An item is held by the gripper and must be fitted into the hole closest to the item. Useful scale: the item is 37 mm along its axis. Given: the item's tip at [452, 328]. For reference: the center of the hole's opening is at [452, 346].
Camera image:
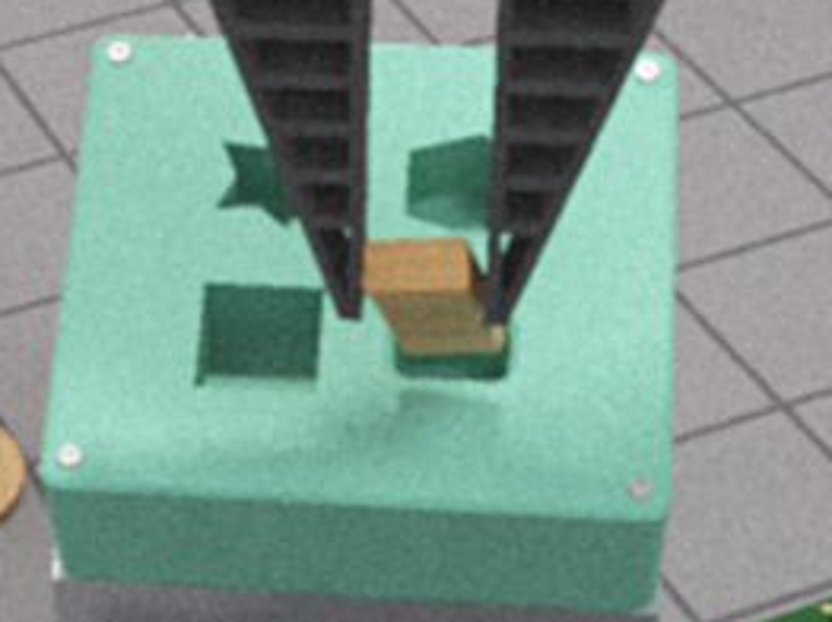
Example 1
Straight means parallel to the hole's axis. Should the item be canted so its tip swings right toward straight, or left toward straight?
Left
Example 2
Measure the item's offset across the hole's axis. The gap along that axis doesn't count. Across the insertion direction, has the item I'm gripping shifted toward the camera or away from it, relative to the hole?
It has shifted toward the camera.
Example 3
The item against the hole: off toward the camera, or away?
toward the camera
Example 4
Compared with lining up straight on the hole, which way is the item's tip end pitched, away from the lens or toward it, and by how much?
Away from the lens, 14°
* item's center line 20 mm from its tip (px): [432, 294]
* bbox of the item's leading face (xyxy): [404, 303, 501, 352]
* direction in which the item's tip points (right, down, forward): [0.30, 0.29, 0.91]
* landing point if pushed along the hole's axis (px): [451, 372]
